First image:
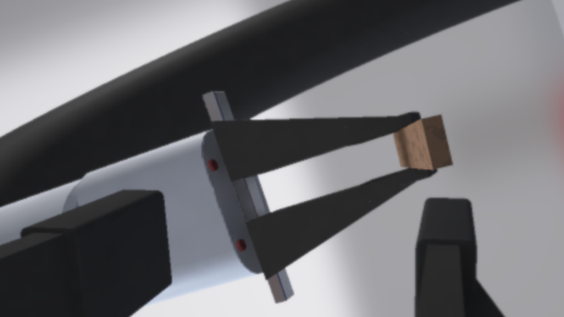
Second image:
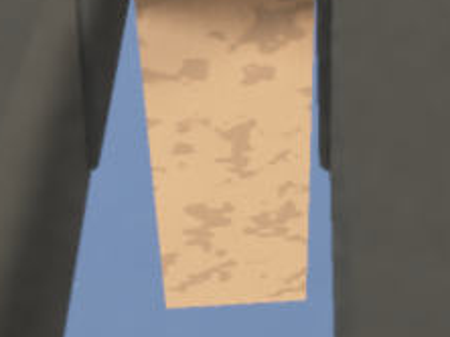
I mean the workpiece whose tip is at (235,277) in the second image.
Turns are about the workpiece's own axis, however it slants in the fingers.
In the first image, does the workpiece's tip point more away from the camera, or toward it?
Toward
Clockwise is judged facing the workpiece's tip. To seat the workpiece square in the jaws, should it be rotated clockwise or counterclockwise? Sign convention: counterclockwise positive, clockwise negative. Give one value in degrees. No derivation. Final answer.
4
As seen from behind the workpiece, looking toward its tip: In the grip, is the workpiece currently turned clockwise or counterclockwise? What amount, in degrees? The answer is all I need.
Counterclockwise, 4 degrees
